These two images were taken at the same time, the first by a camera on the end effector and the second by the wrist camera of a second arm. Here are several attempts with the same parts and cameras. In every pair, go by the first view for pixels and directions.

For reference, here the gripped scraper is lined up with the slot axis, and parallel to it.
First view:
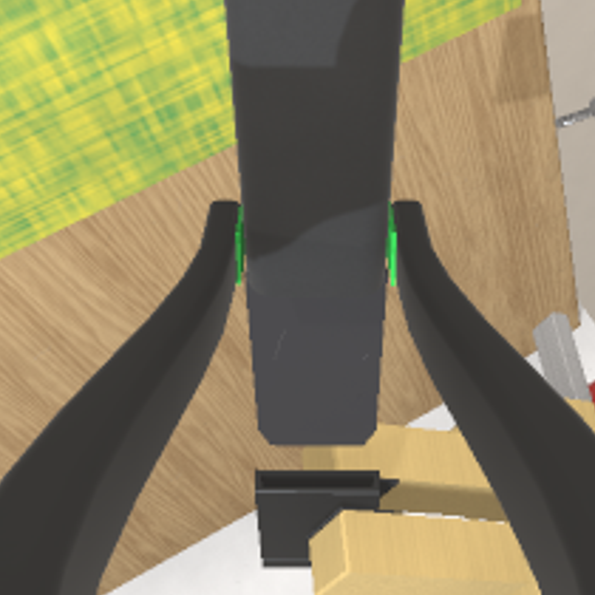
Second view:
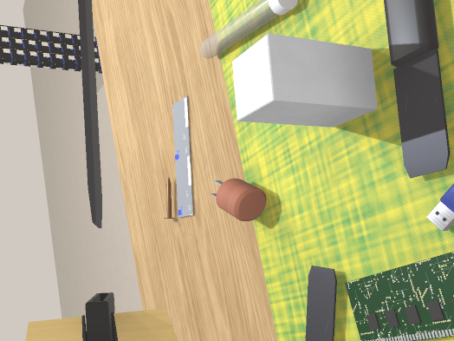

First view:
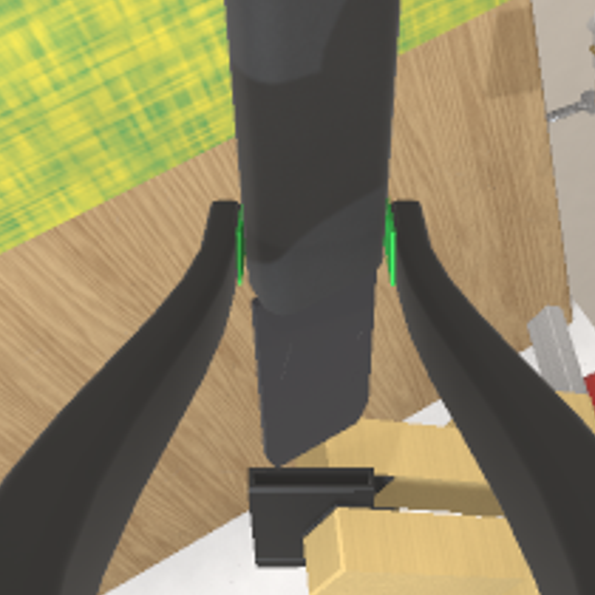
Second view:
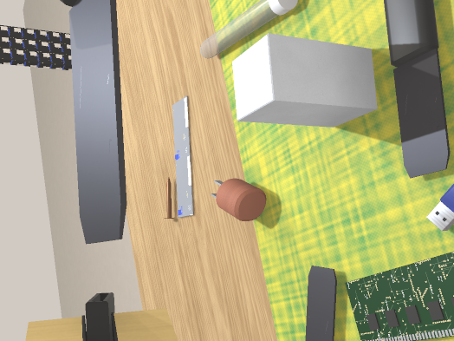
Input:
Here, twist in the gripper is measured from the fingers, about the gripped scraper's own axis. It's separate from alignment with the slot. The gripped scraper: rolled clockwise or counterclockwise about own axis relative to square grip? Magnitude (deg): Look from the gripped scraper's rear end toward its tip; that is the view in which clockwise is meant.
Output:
Counterclockwise, 30°
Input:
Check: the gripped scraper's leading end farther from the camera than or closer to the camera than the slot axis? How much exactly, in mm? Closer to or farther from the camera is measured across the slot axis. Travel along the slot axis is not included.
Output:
Farther, 1.3 mm
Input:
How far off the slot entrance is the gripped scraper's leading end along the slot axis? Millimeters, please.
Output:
14.3 mm

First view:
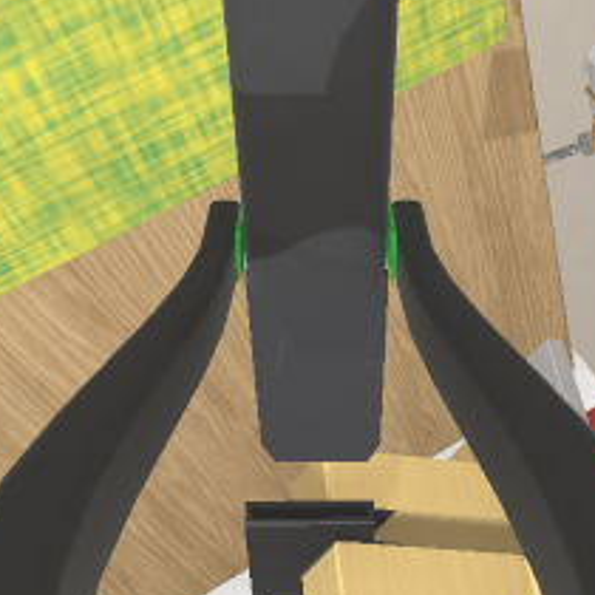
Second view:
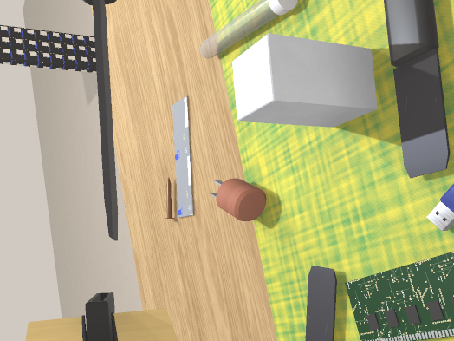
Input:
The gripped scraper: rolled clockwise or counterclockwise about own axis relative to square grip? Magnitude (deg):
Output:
0°
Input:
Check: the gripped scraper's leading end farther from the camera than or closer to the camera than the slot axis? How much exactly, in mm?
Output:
Farther, 4.2 mm
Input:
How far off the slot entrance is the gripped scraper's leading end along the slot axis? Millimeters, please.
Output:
14.8 mm
